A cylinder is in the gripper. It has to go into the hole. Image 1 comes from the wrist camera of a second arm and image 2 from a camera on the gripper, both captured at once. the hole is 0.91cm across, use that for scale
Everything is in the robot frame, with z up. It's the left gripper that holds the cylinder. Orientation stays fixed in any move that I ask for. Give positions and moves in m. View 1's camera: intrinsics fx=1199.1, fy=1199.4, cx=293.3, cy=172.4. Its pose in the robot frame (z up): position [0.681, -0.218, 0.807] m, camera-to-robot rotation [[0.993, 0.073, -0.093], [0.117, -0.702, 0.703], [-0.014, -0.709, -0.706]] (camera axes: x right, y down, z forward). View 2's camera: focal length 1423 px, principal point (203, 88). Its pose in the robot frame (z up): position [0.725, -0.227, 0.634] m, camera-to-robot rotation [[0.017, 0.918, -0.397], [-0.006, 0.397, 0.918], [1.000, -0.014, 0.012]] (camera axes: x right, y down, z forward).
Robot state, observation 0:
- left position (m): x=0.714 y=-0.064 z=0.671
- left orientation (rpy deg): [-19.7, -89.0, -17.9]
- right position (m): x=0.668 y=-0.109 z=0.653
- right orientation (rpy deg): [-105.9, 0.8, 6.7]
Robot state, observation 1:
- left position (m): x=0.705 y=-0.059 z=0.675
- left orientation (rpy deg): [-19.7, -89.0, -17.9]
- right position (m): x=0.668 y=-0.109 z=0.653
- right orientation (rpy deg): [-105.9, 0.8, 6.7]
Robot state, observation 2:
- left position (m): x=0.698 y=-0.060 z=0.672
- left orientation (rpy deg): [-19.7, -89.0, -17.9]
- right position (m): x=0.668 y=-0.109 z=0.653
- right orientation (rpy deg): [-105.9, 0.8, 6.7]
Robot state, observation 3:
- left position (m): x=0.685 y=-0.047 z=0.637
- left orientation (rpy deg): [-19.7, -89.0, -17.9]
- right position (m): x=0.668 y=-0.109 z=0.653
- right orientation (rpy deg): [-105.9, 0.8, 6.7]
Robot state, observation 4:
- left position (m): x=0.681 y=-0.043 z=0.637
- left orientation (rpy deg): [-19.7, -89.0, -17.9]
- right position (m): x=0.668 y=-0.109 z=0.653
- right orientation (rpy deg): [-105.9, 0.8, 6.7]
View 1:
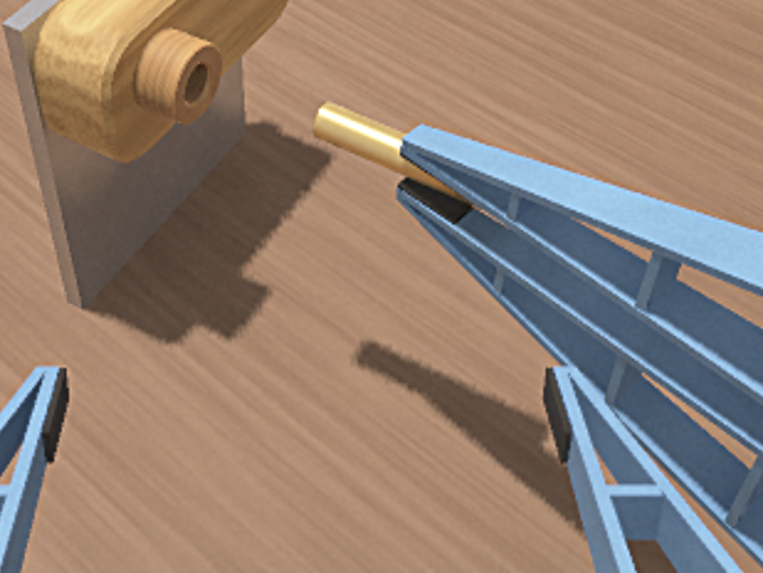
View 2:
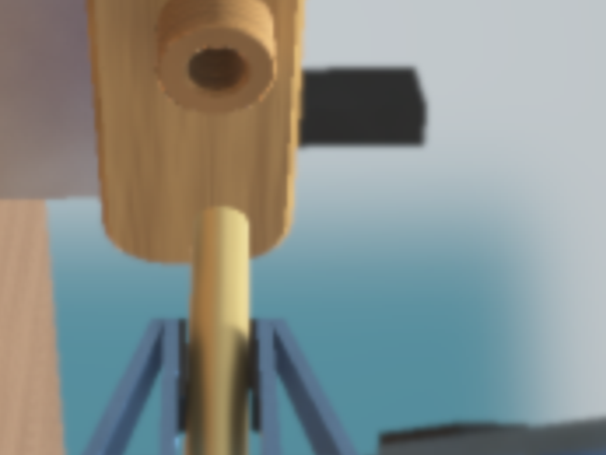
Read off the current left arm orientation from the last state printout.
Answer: [-19.7, -89.0, -17.9]
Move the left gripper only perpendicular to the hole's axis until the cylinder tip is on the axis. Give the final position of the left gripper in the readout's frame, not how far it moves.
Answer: x=0.679 y=-0.047 z=0.637
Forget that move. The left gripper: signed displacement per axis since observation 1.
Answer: x=-0.024 y=0.016 z=-0.038
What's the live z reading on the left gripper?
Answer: 0.637 m
